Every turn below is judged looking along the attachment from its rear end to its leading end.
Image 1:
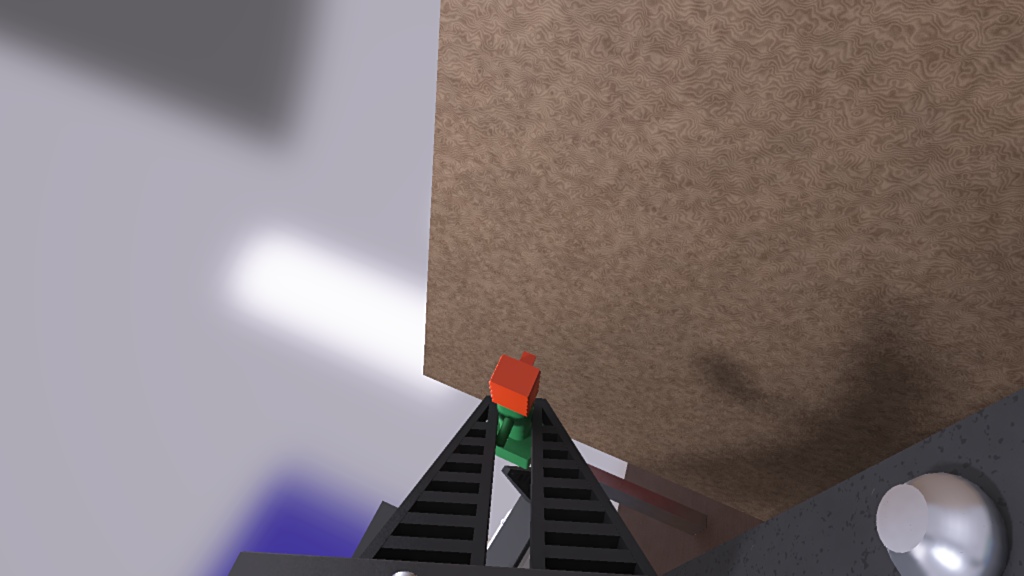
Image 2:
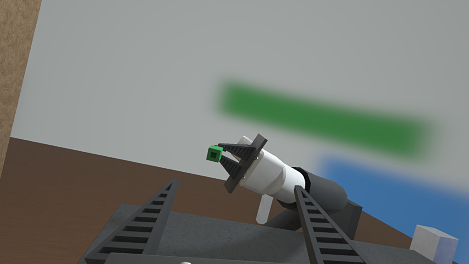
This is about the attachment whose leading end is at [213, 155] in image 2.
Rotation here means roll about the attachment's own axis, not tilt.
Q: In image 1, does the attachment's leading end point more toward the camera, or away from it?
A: Away

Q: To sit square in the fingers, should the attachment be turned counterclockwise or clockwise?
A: Counterclockwise
